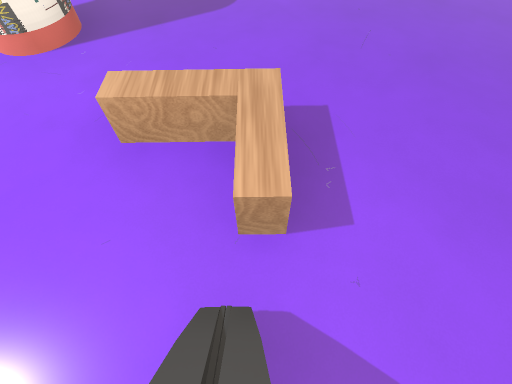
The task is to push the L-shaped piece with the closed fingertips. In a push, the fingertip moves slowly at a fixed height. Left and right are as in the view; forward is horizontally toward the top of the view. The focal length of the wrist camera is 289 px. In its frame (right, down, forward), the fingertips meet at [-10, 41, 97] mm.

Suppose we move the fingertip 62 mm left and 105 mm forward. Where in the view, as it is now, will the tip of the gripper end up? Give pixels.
[123, 108]

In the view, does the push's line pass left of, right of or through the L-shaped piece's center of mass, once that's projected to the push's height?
Left of it

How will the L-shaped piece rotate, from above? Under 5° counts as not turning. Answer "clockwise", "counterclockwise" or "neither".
clockwise

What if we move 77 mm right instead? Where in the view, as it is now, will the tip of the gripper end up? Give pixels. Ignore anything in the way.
[457, 313]
